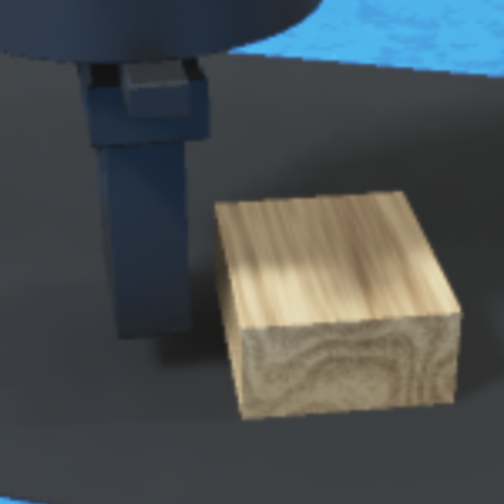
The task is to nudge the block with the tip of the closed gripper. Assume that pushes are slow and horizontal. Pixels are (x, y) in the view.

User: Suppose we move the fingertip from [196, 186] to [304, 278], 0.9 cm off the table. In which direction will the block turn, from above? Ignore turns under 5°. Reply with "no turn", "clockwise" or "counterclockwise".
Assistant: no turn
